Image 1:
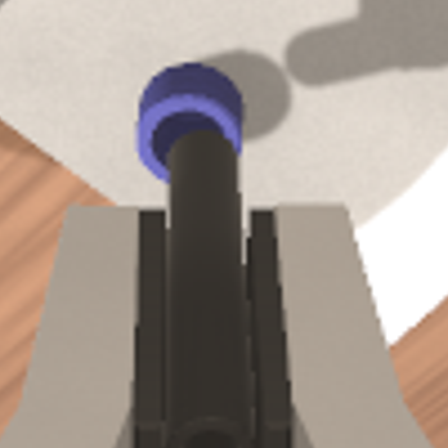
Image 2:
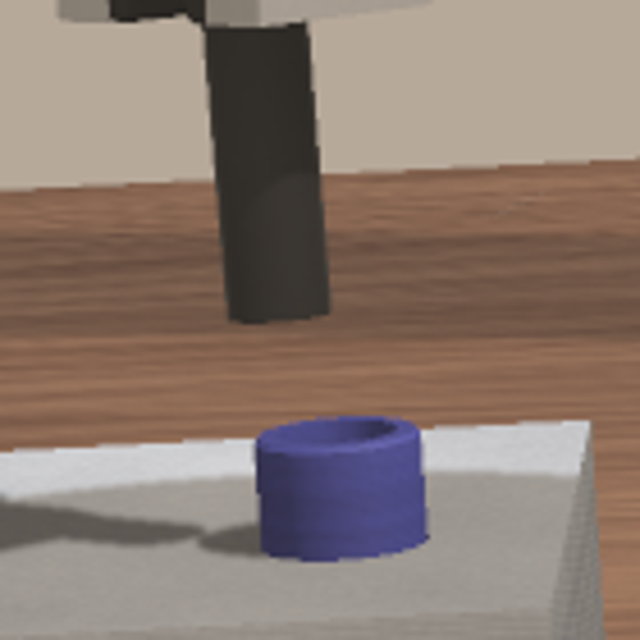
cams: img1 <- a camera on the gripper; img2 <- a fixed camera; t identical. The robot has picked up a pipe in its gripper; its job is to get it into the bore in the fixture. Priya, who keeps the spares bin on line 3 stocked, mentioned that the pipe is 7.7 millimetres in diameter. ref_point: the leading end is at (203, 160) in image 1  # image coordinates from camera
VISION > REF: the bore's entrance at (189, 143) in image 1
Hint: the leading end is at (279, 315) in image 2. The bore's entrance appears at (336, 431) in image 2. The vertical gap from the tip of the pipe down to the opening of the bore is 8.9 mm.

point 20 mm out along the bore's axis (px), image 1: (182, 238)
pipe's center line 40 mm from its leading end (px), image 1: (209, 395)
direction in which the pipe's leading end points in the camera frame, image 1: [0.00, -0.35, 0.94]
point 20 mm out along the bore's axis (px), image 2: (317, 160)
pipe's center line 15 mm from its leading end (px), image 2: (262, 110)
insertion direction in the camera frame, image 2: [0.06, 0.98, 0.18]
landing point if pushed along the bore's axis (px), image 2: (288, 435)
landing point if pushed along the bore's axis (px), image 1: (205, 120)
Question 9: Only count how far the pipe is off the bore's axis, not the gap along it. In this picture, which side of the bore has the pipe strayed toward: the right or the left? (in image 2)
It has strayed toward the left.
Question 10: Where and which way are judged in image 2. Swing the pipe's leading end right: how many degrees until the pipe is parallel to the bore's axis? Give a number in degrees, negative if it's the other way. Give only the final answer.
-1
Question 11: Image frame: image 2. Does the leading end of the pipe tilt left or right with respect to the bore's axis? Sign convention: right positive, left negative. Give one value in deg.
1
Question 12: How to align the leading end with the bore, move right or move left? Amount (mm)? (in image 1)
left, 2 mm
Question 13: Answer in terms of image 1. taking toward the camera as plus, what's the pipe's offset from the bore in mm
+3 mm
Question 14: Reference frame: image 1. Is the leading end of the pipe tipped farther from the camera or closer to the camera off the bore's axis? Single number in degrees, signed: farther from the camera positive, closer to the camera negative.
-1
